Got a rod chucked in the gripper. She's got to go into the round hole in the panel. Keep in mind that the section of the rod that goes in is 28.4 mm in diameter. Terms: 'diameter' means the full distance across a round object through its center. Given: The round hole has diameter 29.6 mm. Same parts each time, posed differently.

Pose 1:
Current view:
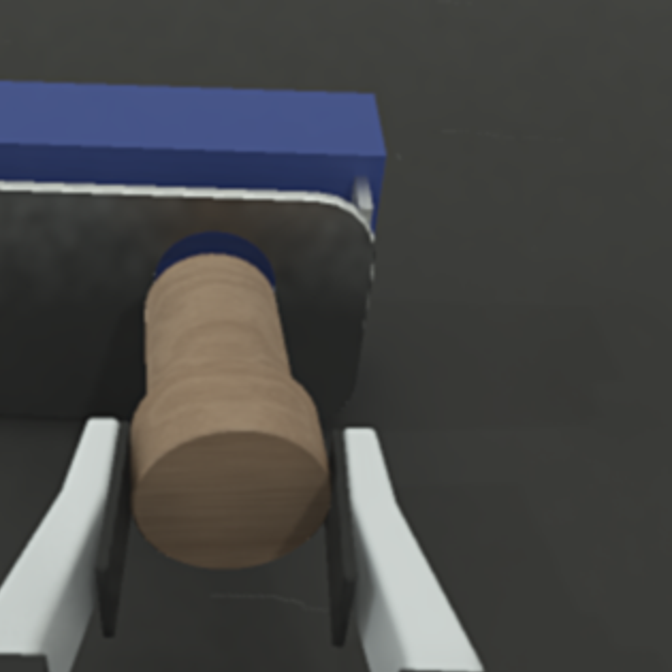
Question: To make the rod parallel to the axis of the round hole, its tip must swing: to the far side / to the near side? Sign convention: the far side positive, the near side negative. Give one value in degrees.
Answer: -1
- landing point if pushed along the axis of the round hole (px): (215, 251)
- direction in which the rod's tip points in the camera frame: [-0.07, -0.68, 0.73]

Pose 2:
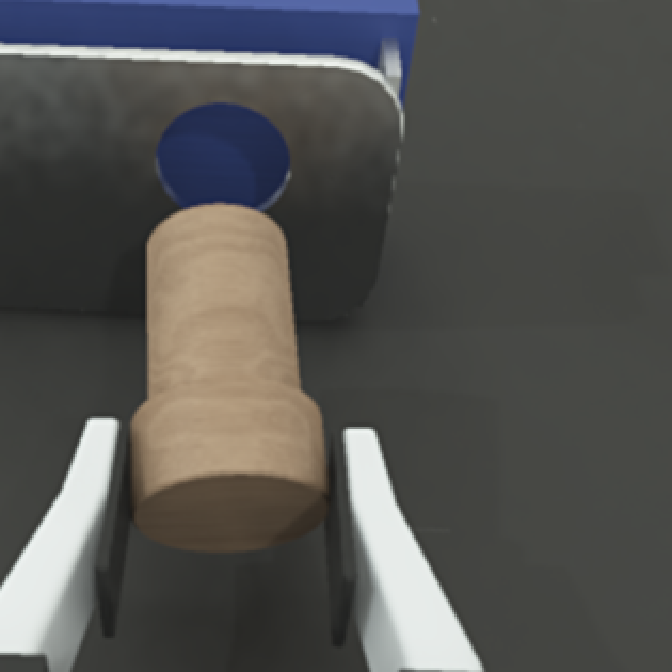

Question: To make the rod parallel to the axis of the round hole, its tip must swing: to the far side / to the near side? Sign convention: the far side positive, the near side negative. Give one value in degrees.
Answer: 12

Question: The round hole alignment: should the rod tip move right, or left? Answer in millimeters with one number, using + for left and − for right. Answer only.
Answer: 0.4
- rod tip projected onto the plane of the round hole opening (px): (223, 176)
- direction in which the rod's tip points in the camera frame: [-0.05, -0.89, 0.45]

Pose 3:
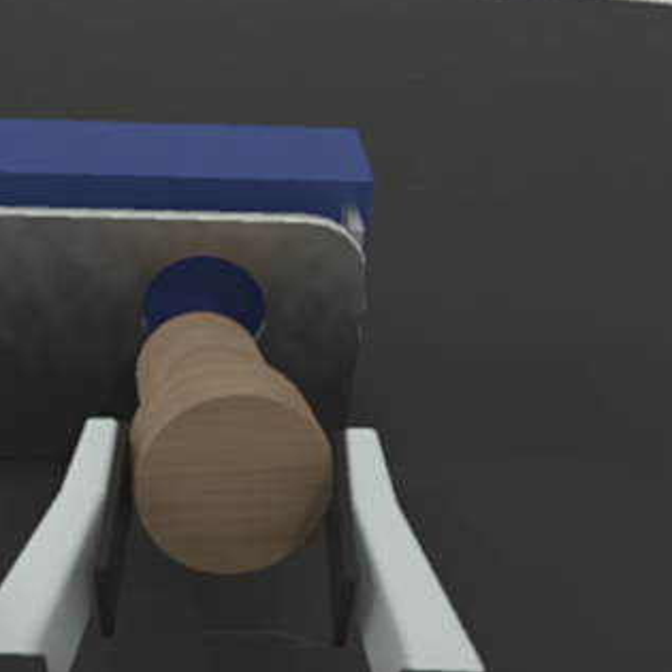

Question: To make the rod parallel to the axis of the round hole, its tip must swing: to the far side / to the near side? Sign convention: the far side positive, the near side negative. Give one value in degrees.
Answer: -14

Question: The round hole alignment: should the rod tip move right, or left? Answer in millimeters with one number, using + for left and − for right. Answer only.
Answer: -0.9
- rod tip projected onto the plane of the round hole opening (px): (200, 334)
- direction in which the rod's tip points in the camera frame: [-0.12, -0.42, 0.90]

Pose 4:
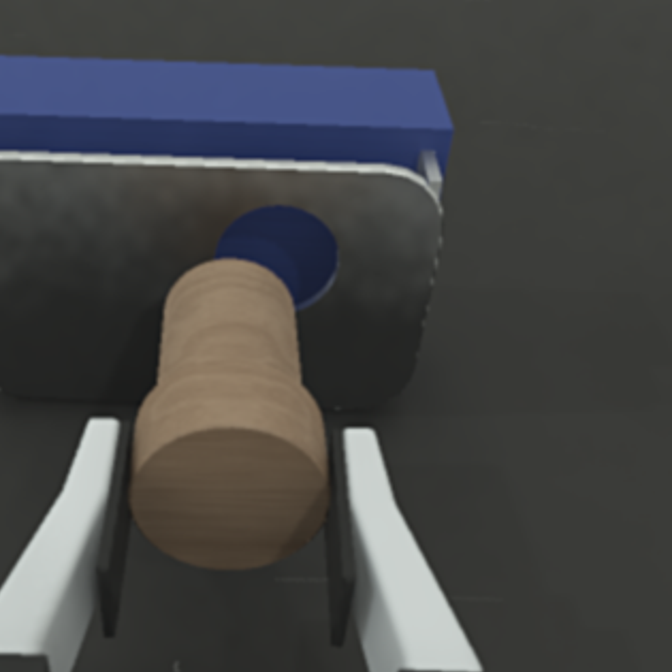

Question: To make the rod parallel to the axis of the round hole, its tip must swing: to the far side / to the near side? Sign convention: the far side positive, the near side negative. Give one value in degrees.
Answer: -2

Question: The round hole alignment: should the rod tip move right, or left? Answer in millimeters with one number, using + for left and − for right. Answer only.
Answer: -10.6
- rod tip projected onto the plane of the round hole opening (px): (231, 259)
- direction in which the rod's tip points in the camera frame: [0.01, -0.66, 0.75]

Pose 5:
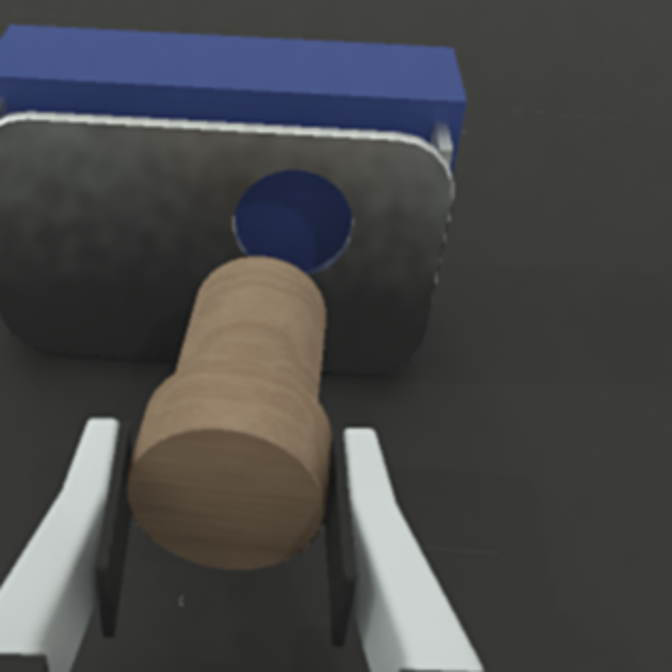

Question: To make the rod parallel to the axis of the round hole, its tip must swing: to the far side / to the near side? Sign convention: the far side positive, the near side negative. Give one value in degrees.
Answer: -1

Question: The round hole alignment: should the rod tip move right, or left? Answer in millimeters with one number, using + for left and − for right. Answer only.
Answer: -6.0
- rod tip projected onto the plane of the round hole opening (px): (268, 222)
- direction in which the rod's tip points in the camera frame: [0.14, -0.67, 0.73]

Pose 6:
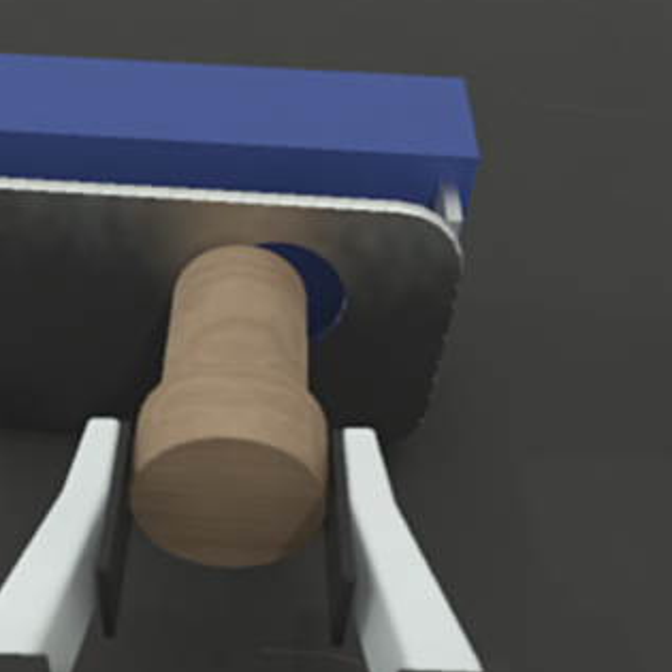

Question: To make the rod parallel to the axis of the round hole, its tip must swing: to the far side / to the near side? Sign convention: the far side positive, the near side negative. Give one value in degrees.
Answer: -1

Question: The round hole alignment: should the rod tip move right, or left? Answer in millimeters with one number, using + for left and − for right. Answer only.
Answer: -7.8
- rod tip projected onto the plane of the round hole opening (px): (240, 299)
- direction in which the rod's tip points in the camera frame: [0.05, -0.72, 0.69]

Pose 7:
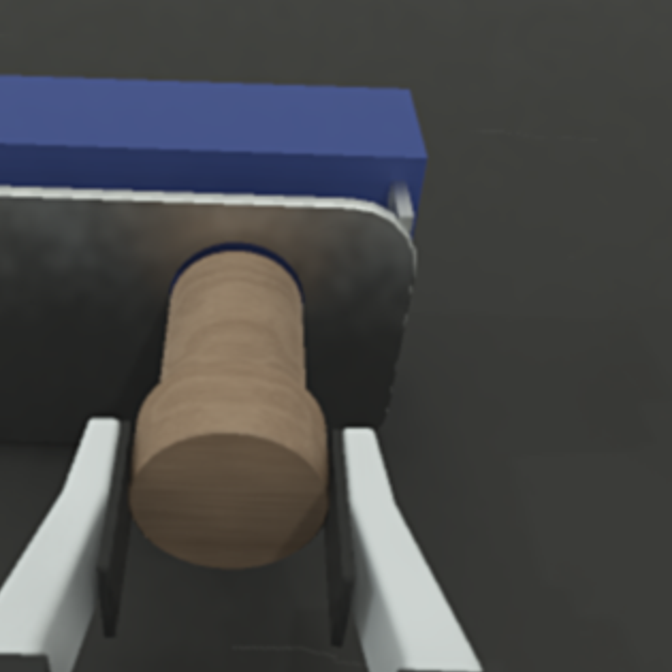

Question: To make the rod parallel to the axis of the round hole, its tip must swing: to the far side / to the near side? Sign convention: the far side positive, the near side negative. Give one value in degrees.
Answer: 0

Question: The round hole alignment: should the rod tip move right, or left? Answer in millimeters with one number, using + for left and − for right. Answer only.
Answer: 0.0
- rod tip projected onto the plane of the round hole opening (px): (236, 301)
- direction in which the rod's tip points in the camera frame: [0.03, -0.70, 0.72]

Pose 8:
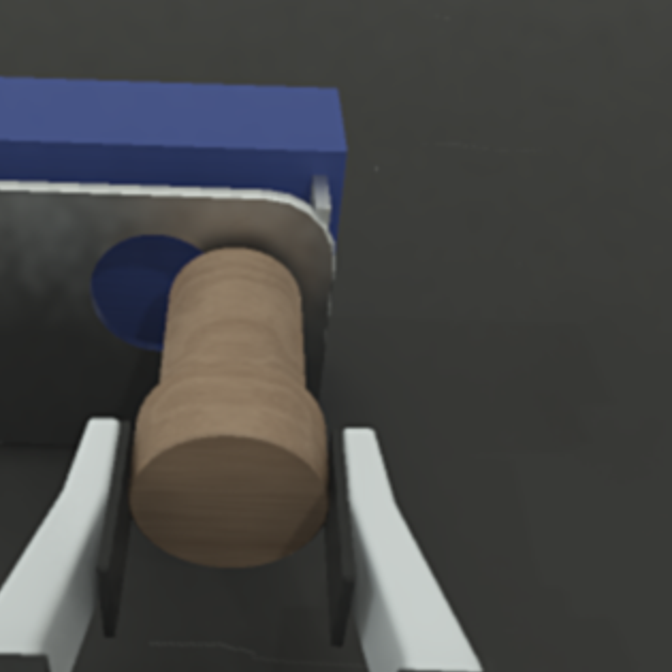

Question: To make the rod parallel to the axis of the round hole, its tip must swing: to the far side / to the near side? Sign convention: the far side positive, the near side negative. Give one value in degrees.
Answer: 3

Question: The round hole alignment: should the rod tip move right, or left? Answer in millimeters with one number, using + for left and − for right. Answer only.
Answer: 17.0
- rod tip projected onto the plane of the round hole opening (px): (235, 299)
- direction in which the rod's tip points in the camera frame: [0.03, -0.71, 0.70]
